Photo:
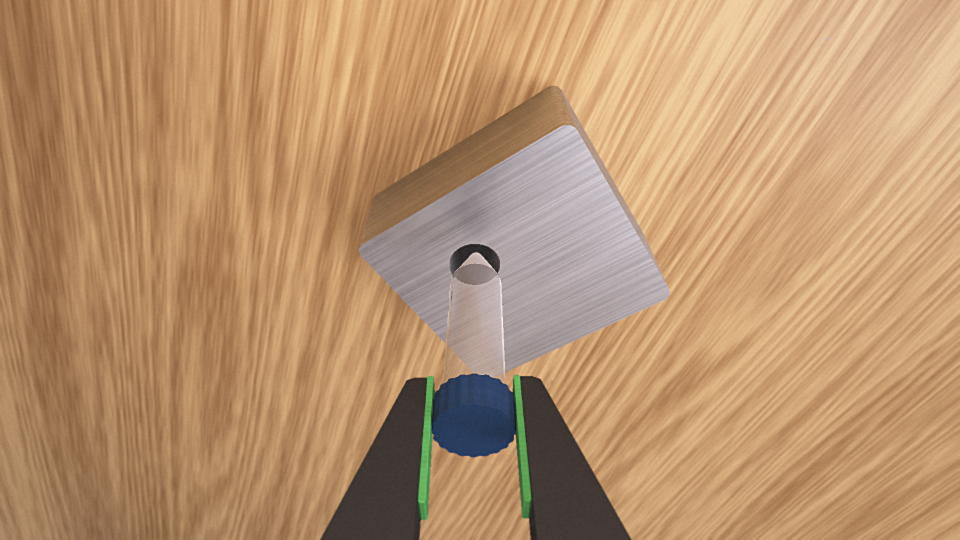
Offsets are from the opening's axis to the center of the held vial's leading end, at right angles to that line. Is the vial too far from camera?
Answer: No

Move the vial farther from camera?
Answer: Yes

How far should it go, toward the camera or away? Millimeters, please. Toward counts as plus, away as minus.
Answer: -9.8 mm
